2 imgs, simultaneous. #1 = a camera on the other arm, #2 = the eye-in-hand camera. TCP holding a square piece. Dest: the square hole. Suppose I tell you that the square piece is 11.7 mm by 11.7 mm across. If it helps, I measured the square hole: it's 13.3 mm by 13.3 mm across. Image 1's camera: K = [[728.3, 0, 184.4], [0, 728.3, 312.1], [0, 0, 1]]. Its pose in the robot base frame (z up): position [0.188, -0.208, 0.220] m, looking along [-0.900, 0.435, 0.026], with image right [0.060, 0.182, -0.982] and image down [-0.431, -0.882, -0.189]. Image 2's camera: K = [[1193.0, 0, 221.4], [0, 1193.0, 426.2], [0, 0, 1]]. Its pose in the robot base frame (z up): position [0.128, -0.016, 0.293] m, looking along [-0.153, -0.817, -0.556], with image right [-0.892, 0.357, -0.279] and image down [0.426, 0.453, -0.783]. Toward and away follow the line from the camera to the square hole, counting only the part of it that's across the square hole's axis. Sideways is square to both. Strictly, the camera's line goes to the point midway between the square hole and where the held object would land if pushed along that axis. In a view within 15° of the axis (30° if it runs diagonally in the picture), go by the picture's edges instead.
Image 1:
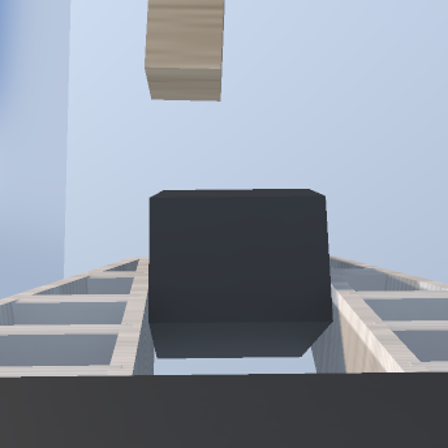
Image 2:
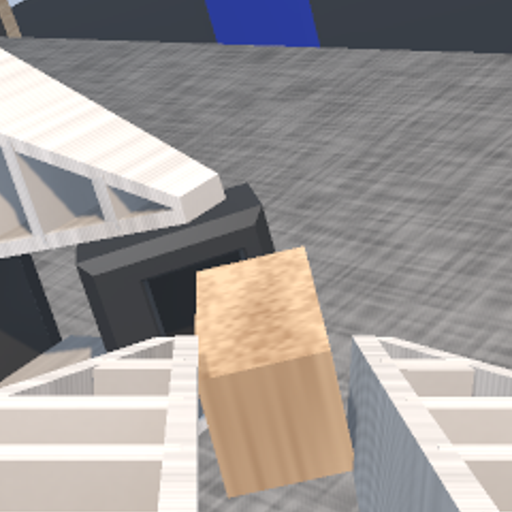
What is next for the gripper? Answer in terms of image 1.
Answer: Swing the square piece's rear end 4° to the left and 6° away from the viewer, pivoting on its leading end. Roll it 2° anticlockwise, as seen from its rear end. Move the square piece 7 mm to the right and 5 mm toward the viewer. Then guide it straight in.
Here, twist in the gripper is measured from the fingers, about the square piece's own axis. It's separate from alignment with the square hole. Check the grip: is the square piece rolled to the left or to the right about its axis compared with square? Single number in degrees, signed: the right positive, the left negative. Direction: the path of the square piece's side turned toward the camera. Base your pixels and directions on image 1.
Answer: 14
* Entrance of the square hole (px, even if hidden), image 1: [231, 223]
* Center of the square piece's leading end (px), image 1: [184, 85]
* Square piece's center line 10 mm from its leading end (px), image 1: [187, 26]
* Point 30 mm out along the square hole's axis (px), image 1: [226, 39]
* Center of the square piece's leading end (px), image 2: [262, 309]
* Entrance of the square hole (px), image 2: [208, 314]
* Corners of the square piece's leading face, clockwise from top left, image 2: [196, 272], [304, 246], [326, 346], [222, 370]
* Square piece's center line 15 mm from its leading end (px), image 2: [269, 365]
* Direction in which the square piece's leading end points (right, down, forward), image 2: [-0.02, -0.44, 0.90]
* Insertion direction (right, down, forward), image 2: [-0.10, -0.37, 0.93]
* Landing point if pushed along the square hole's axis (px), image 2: [236, 254]
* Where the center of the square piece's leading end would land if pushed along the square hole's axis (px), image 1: [186, 237]
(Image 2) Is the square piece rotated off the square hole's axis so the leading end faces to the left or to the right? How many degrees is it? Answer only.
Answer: 6° right
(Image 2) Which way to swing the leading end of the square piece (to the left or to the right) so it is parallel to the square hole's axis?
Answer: Left
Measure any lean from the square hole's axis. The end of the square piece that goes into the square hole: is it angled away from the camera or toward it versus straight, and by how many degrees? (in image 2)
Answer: Toward the camera, 3°
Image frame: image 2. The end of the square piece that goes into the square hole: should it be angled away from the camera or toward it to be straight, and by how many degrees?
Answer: Away from the camera, 3°
